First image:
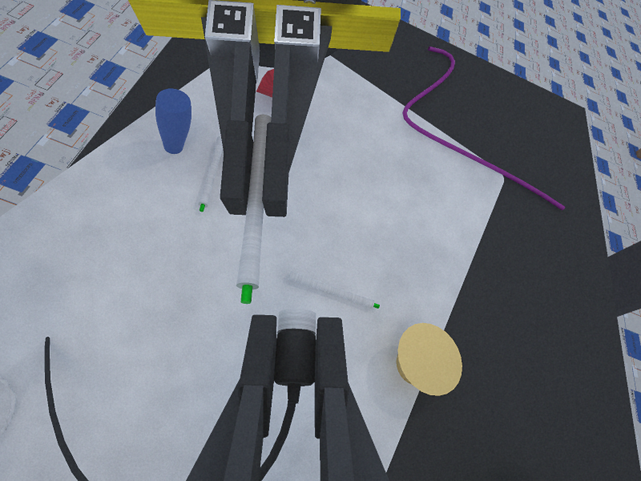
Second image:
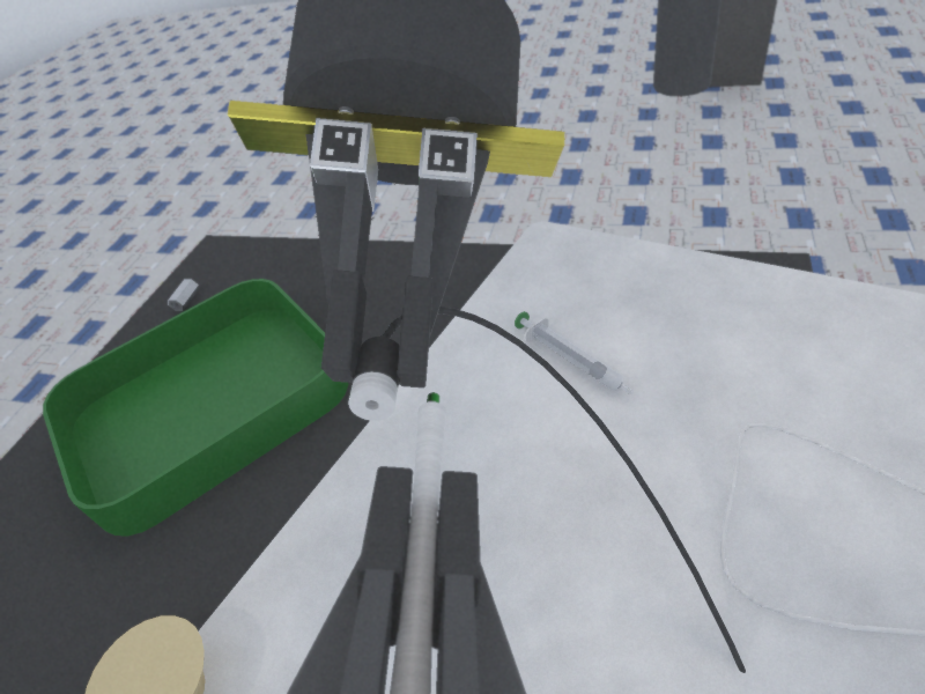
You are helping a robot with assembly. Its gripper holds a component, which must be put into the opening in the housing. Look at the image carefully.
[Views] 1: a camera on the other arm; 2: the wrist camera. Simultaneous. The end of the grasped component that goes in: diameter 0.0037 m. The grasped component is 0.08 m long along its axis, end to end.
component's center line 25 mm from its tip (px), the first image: [252, 237]
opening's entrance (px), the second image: [372, 405]
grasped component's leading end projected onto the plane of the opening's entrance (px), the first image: [245, 306]

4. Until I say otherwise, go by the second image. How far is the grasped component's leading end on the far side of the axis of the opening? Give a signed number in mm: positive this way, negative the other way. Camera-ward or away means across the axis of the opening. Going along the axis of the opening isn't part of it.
-8

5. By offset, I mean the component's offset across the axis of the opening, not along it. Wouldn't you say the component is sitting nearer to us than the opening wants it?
Yes
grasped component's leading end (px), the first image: [245, 302]
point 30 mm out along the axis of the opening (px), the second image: [356, 490]
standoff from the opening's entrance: 1 mm
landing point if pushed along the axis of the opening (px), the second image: [433, 393]
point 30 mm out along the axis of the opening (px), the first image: [300, 239]
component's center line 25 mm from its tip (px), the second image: [428, 466]
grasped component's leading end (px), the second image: [433, 396]
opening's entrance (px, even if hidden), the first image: [297, 314]
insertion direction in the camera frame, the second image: [0.02, -0.66, 0.75]

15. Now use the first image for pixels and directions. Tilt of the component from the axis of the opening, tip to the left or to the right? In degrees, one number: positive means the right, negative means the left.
0

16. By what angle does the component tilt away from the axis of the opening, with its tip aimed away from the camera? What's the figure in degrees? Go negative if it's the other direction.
1

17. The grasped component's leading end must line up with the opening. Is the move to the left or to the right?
right

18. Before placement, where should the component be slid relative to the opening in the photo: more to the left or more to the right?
It should be slid more to the right.
